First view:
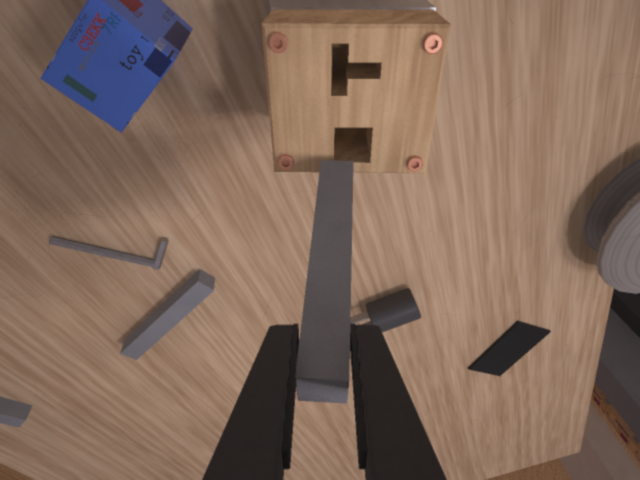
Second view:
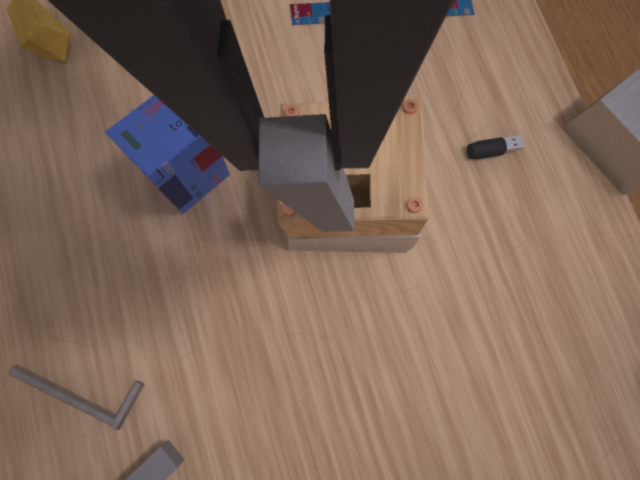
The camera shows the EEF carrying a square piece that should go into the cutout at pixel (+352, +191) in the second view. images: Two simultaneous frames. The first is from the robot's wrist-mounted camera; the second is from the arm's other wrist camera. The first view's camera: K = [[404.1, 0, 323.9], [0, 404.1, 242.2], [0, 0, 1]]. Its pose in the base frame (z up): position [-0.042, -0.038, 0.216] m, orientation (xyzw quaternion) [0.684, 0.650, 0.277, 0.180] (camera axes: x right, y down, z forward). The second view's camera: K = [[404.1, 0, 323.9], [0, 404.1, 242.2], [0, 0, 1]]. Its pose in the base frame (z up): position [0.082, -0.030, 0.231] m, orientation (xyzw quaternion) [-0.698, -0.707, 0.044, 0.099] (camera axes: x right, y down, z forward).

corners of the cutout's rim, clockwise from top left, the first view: [334, 127], [372, 127], [370, 162], [333, 162]
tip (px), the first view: [336, 173]
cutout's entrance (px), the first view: [352, 145]
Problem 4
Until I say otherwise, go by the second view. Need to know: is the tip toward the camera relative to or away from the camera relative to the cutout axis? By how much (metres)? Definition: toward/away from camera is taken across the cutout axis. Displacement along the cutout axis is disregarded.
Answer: toward, 0.0105 m
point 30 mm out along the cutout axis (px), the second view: [350, 163]
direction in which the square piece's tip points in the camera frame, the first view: [0.06, -0.71, 0.70]
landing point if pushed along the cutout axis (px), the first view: [336, 171]
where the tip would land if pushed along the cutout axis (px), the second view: [338, 217]
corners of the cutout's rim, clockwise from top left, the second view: [335, 174], [370, 173], [370, 207], [335, 208]
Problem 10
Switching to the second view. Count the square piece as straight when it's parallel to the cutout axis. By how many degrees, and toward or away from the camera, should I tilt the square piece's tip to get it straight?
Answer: 7 degrees, toward the camera.
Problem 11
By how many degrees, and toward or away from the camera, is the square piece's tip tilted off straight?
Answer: 7 degrees, away from the camera.
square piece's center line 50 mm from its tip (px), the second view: [321, 192]
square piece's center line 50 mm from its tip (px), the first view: [330, 265]
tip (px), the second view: [338, 215]
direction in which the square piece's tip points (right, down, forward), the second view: [0.13, 0.07, 0.99]
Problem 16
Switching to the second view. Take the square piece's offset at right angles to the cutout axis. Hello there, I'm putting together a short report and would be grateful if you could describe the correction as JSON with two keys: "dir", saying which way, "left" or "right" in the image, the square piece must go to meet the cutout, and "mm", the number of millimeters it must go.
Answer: {"dir": "right", "mm": 7.5}
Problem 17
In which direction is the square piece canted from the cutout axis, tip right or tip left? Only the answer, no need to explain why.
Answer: right
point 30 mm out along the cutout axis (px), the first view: [355, 183]
